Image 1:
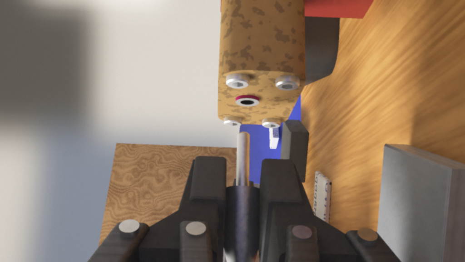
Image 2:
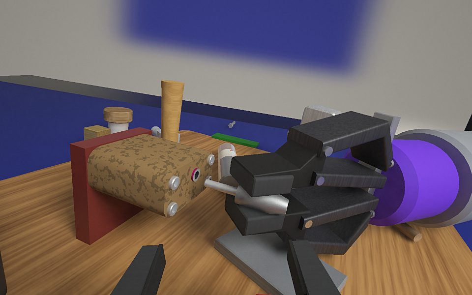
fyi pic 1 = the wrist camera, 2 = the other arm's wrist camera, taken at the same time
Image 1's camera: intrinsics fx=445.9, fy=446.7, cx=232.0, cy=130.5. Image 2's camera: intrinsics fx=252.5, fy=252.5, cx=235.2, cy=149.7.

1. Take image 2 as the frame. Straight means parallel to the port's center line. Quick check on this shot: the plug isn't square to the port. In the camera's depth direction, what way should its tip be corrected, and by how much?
Away from the camera, 2°
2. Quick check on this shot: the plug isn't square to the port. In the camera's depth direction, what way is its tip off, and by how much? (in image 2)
Toward the camera, 2°
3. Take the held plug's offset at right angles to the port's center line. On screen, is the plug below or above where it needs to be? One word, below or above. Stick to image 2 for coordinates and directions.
below
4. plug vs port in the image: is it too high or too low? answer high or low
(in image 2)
low
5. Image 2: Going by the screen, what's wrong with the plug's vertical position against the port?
It's low
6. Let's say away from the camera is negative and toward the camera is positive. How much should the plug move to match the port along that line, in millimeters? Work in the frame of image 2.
-6 mm
